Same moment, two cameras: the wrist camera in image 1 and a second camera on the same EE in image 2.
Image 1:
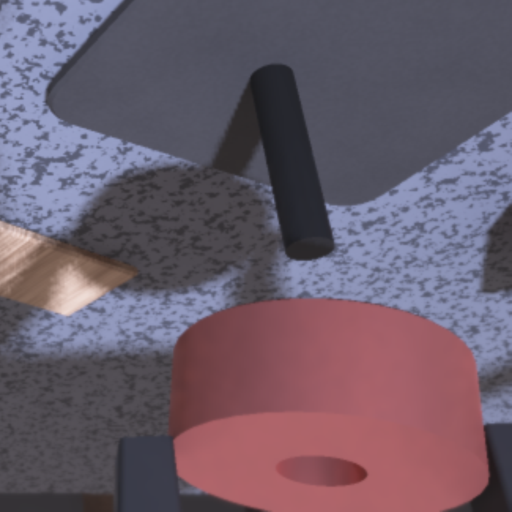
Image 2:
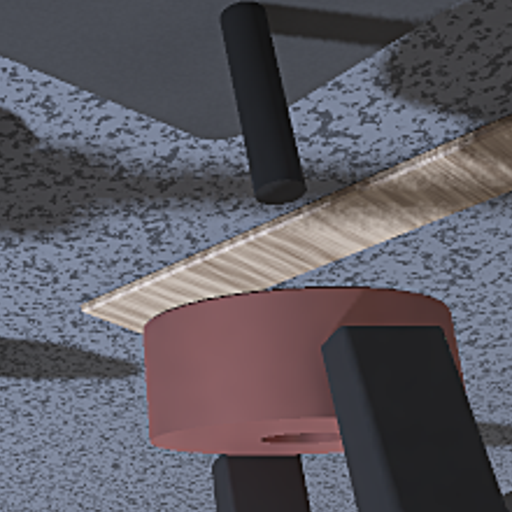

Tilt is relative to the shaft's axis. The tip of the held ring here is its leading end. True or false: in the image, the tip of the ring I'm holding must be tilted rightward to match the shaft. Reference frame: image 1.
False
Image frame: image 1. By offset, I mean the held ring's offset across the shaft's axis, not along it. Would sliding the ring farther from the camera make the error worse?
No
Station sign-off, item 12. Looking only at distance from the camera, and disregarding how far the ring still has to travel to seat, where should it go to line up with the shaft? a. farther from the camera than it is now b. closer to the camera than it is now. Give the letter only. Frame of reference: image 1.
a
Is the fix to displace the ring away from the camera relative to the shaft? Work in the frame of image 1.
Yes
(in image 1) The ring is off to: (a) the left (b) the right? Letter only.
a
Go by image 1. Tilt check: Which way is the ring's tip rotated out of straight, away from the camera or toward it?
The tip is rotated 4° away from the camera.
